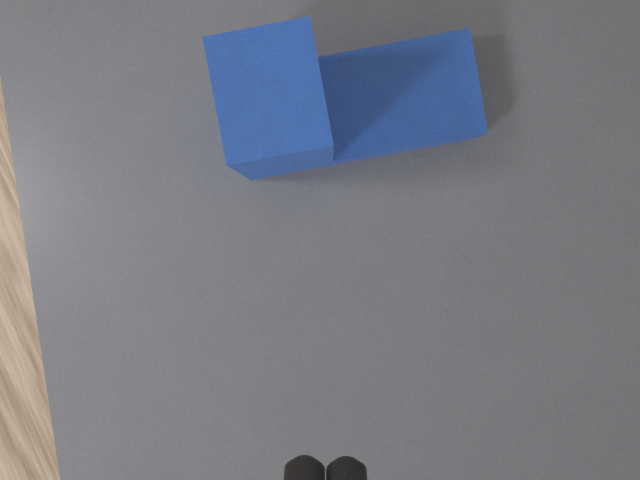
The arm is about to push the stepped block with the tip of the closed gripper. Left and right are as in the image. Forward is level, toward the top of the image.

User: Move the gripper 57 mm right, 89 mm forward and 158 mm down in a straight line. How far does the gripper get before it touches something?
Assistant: About 165 mm
